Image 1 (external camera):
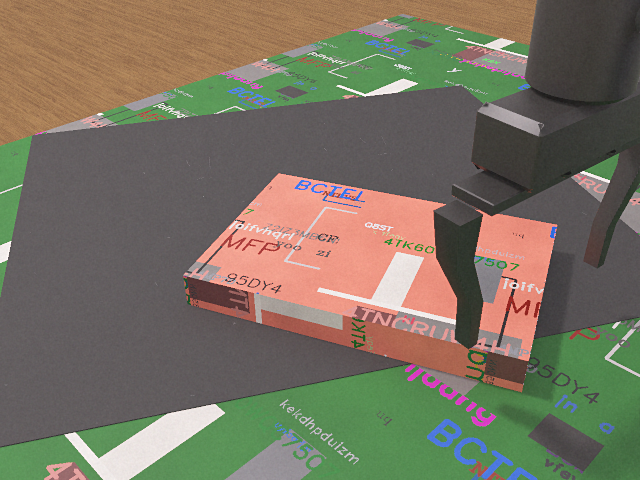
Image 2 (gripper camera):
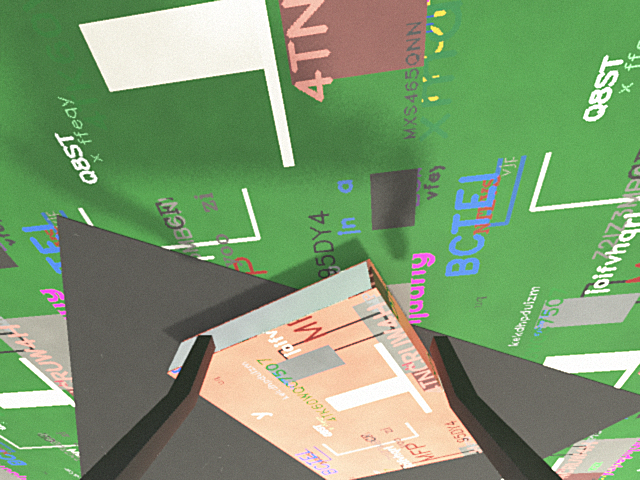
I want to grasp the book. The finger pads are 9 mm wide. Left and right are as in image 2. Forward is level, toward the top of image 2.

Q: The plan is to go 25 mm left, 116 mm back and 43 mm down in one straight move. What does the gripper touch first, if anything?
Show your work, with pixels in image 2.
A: Path of the gripper's tip: (322, 342) to (291, 388)
Height above the table: 39 mm to -5 mm
After 48 mm, a finger hits the book at (391, 371).
Answer: The book
